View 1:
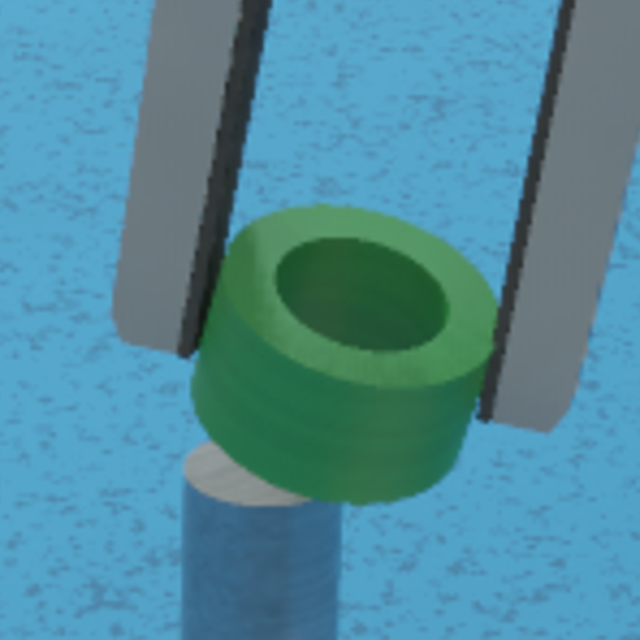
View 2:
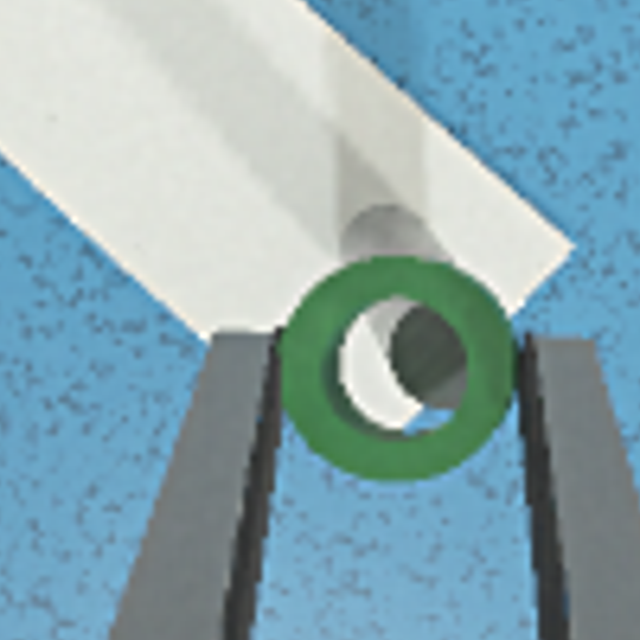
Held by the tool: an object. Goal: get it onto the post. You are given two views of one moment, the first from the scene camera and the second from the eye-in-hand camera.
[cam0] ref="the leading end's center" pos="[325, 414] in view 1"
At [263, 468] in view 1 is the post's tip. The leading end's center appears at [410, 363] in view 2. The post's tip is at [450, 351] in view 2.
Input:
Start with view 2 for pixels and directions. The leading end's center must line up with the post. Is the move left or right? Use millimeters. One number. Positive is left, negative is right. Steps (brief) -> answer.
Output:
Leading end at [410, 363], post at [450, 351]
Gap along the axis ≈ 4.2 mm
Pushed straight on, it lands at [403, 352]
Its miss has a component of 47.0 px left
Scale that way ≈ 12.49 px/mm
Offset = 47.0 / 12.49 = 3.8 mm
Answer: -3.8
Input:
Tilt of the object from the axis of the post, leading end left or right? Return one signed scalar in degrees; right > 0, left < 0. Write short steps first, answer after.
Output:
Leading end at [410, 363]
10 mm back along its center line: [393, 370]
If it were straight, that would be at [426, 394]
The difference has a component of 31.8 px left
At about 13.83 px/mm, that's 31.8 / 13.83 = 2.3 mm
Its rear end leans asin(2.3 / 10) = 13° that way, so its leading end points right
Answer: 13
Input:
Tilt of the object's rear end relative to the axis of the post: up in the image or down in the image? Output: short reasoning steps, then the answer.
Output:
Leading end at [410, 363]
10 mm back along its center line: [393, 370]
If it were straight, that would be at [426, 394]
The difference has a component of 23.8 px up in the image
At about 12.98 px/mm, that's 23.8 / 12.98 = 1.8 mm
Its rear end leans asin(1.8 / 10) = 10° that way, so its leading end points down in the image
Answer: up
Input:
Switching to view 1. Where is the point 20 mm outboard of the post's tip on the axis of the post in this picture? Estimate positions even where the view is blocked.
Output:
[271, 173]
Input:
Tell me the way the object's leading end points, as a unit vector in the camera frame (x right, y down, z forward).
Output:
[-0.20, 0.75, 0.63]
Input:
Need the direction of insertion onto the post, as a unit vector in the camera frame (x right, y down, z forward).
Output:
[-0.01, 0.89, 0.45]
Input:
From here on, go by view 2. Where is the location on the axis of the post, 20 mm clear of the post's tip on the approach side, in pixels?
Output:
[490, 412]
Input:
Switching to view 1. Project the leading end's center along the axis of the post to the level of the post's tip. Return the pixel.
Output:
[323, 475]
